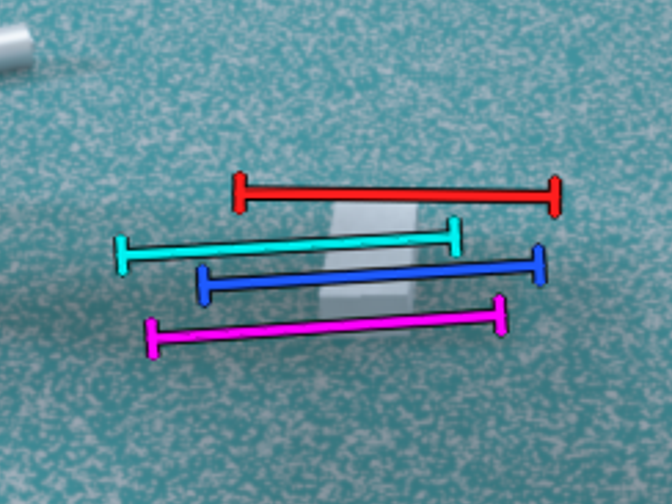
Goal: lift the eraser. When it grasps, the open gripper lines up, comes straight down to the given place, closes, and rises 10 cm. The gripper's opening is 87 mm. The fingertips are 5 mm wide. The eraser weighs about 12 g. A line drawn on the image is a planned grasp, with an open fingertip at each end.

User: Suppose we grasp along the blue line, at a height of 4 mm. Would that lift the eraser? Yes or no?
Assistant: Yes
